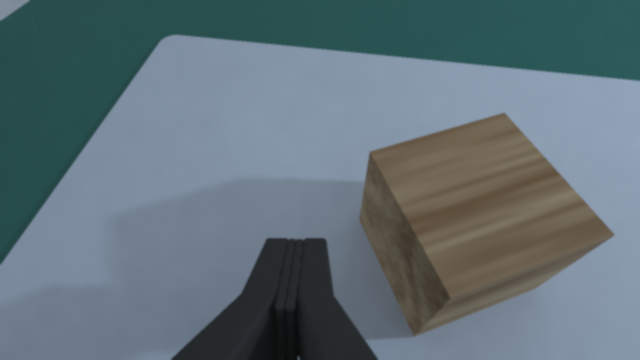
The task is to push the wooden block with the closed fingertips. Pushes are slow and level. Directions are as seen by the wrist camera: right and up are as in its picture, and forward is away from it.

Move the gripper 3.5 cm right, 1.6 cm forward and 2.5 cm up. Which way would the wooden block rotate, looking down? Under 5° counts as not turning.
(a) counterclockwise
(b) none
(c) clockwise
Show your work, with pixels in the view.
The push goes from (296, 266) to (394, 189).
In the view, it goes mostly right.
The center of mass is at (458, 225). Projected to the push's height, it's at (464, 217).
The push's line passes above the center of mass.
Pushing right, above the center of mass, turns it clockwise.
Answer: c
